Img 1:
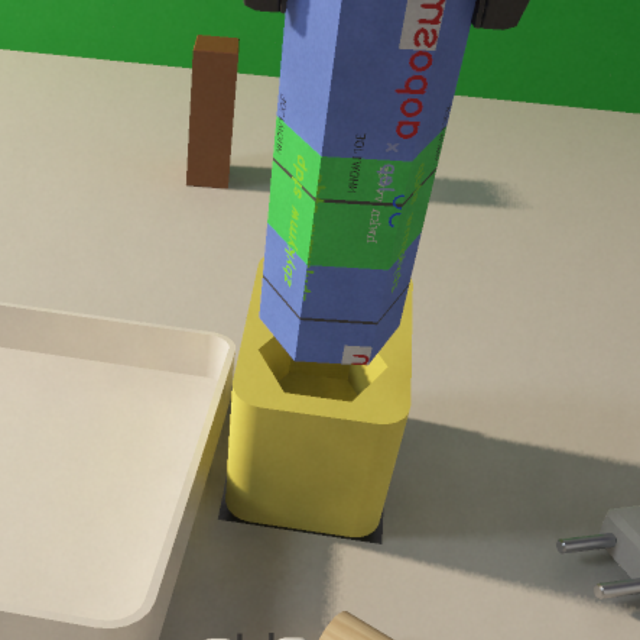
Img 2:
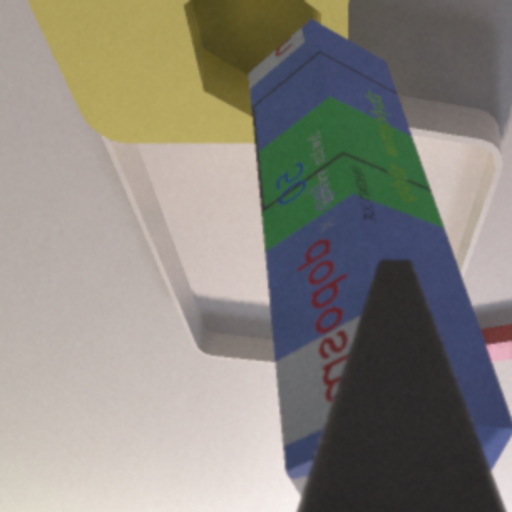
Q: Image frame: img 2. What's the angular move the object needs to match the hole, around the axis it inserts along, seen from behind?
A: 6 degrees clockwise
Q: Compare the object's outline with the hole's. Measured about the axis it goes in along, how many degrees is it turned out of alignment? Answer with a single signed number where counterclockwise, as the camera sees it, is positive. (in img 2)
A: +6 degrees
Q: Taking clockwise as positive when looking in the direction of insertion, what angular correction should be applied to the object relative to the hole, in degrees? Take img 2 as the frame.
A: 6°
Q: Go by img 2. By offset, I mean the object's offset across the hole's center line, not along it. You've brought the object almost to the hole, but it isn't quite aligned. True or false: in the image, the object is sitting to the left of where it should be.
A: False
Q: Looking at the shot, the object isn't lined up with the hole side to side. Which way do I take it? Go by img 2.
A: Left
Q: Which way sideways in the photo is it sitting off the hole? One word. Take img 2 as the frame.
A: right
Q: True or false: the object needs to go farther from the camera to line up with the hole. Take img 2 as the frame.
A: False
